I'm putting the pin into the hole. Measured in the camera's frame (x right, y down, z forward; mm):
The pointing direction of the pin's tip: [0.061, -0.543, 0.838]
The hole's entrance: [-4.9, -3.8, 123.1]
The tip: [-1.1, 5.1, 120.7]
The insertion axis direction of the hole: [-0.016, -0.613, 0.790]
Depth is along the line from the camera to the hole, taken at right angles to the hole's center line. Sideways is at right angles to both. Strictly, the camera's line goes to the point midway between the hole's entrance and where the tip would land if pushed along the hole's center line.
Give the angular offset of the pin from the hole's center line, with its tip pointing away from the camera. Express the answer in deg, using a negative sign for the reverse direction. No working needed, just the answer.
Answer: 5
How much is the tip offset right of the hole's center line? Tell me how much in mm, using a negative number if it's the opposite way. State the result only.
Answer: 3.8
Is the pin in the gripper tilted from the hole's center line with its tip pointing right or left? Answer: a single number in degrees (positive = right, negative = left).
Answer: 5
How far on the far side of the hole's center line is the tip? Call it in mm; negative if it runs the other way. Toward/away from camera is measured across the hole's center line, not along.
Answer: 5.4
